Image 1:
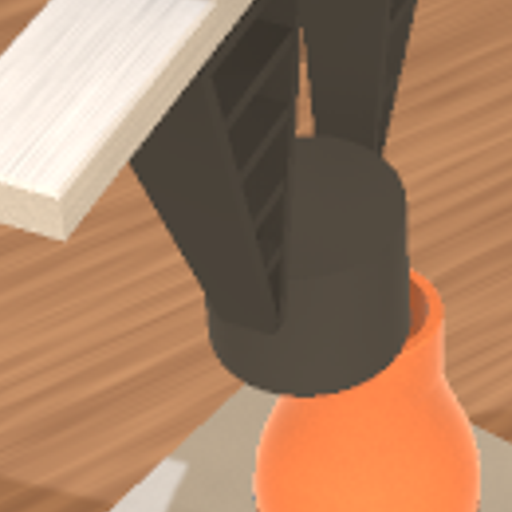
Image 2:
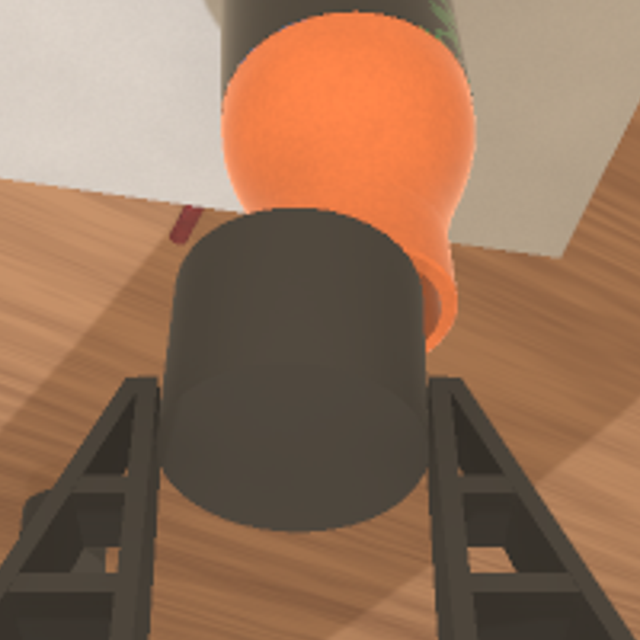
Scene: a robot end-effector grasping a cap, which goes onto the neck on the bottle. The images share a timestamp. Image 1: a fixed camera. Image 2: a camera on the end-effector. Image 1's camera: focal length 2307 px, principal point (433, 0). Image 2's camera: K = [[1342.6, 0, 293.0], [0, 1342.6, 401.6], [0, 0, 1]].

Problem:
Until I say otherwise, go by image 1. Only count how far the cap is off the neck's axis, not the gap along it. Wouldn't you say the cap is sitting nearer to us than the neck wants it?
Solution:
Yes
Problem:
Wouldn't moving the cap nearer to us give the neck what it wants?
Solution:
No
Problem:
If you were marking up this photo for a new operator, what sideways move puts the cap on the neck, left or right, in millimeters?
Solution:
Right, 7.2 mm
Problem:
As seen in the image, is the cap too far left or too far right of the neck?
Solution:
Too far left
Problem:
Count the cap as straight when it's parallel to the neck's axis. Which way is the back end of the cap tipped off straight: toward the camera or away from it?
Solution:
The back end is tipped toward the camera.
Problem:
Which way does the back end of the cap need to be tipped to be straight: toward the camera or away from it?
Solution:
The back end needs to be tipped away from the camera.
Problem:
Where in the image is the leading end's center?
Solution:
(309, 323)
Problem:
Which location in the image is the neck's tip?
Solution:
(364, 308)
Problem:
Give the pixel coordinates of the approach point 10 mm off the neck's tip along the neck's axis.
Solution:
(363, 250)
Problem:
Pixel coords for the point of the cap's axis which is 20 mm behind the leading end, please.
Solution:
(301, 209)
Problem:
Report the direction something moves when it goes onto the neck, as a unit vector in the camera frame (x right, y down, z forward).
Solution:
[0.00, 0.83, 0.56]
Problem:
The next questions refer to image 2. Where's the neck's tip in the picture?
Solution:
(364, 314)
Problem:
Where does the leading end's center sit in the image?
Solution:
(298, 298)
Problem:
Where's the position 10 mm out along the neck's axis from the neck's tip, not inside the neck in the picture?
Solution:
(370, 383)
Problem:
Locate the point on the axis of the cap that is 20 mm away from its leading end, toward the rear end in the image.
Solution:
(292, 447)
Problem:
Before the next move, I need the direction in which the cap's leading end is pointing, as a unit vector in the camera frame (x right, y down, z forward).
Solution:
[0.03, -0.76, 0.64]
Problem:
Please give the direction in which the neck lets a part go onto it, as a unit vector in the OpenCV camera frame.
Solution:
[-0.03, -0.76, 0.64]
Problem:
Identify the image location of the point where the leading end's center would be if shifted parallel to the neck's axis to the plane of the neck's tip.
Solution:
(298, 285)
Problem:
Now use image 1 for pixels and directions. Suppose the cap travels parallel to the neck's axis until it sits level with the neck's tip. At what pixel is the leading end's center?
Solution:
(310, 334)
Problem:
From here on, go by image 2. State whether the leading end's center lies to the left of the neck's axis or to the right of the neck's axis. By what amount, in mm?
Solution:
left, 6.9 mm
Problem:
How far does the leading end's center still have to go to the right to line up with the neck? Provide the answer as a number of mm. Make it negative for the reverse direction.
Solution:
6.9
